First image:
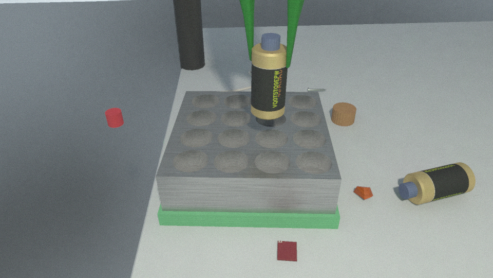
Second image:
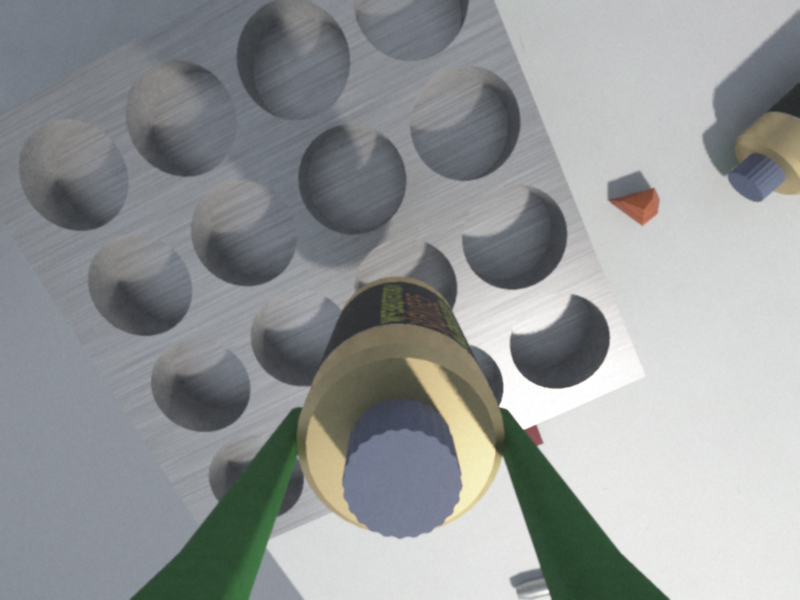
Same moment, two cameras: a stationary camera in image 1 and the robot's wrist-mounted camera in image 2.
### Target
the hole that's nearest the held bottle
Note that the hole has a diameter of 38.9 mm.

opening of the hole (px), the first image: [271, 138]
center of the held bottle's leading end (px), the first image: [267, 112]
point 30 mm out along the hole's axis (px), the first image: [272, 116]
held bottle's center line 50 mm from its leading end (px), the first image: [269, 69]
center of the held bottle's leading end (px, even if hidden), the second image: [396, 334]
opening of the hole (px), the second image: [405, 289]
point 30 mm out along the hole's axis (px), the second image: [407, 309]
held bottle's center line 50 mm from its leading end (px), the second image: [399, 396]
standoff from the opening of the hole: 3.83 cm
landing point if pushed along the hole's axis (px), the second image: [396, 305]
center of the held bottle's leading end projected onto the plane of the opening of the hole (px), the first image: [266, 140]
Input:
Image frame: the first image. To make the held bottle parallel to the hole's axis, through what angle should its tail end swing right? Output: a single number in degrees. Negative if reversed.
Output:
-1.0
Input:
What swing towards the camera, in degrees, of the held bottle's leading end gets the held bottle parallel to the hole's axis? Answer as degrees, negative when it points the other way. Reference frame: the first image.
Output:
-0.8
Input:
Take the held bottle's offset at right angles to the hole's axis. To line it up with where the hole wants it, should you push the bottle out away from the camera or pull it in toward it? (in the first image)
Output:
Push out
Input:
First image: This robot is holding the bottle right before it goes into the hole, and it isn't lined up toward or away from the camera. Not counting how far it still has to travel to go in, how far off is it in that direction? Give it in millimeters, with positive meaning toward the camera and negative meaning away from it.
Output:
+4.2 mm
